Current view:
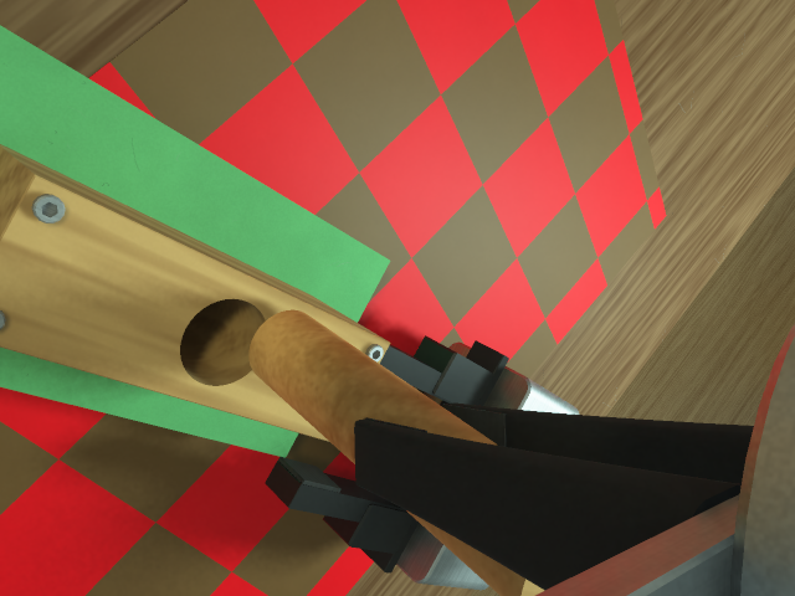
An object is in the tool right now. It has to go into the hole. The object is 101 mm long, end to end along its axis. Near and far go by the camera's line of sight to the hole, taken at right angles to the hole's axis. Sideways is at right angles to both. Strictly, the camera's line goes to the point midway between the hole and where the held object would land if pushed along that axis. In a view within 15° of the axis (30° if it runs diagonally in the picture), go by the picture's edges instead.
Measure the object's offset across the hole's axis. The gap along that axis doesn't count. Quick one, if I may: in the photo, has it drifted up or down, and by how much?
Up, 9.5 mm

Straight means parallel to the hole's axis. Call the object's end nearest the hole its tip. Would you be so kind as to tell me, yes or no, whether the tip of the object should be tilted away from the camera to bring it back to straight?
Yes

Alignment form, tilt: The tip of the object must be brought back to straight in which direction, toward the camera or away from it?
The tip must be brought back 2° away from the camera.

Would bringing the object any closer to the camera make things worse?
No
